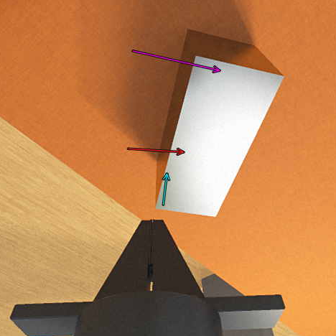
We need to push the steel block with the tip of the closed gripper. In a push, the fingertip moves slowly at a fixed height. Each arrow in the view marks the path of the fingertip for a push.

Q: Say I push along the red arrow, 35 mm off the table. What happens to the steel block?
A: It slides, and turns counterclockwise by about 25° (seen from above).
